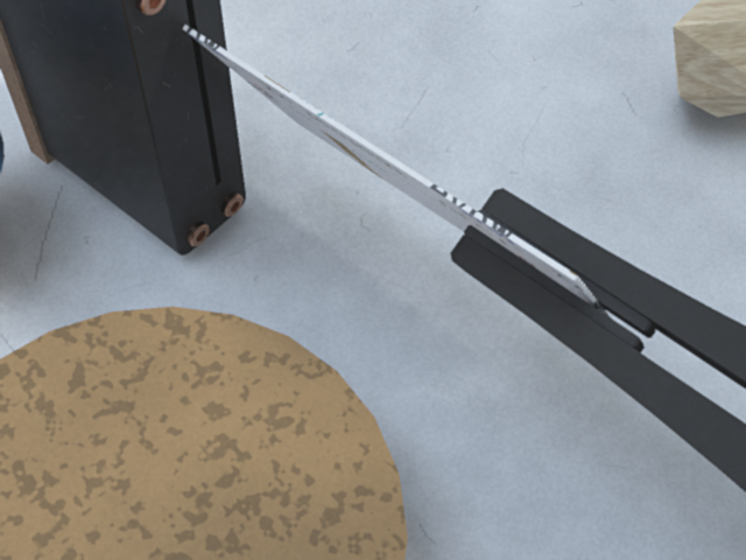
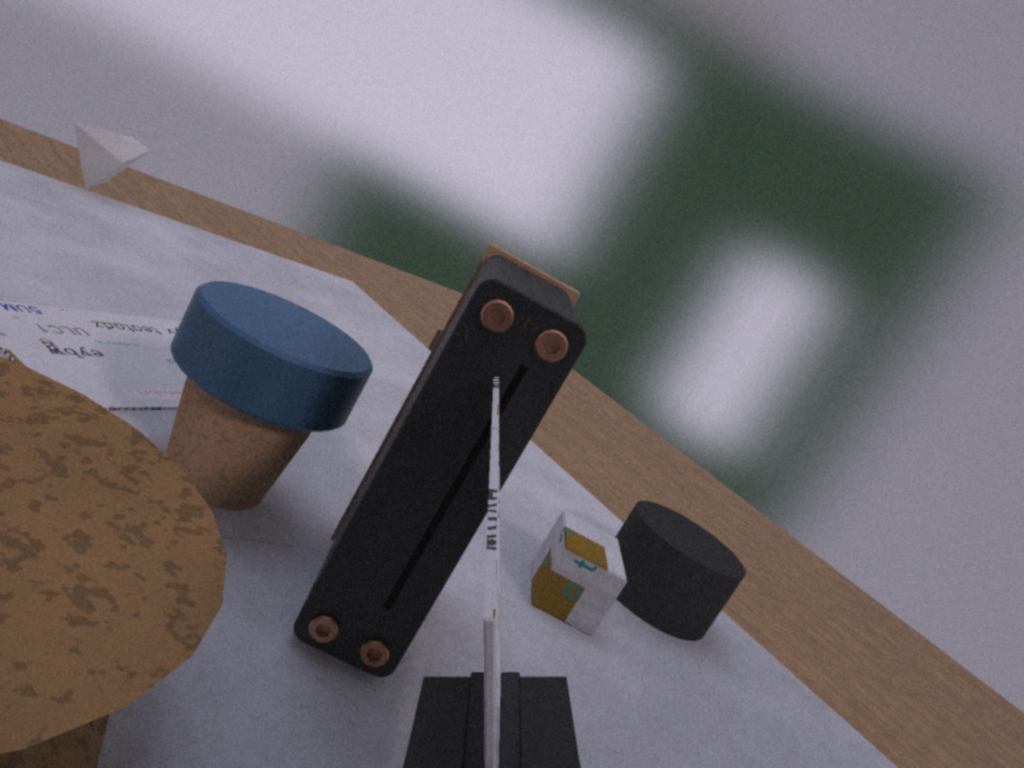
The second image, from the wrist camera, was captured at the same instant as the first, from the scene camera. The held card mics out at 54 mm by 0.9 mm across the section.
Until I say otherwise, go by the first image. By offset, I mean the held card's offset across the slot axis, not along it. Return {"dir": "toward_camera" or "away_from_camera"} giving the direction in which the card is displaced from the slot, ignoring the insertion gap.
{"dir": "away_from_camera"}
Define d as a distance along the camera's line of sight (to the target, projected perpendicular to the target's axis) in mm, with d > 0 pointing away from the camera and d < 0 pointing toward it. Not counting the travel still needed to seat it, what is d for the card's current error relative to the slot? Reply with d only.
4.9
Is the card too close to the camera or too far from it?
Too far
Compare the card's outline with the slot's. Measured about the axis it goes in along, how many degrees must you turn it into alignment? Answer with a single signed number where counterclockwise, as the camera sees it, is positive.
-28.9 degrees
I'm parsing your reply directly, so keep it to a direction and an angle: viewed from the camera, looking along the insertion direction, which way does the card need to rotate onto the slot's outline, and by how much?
clockwise 28.9°
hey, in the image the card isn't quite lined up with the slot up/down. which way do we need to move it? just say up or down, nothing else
down
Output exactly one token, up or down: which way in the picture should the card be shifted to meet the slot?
down
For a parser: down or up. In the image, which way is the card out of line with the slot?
up
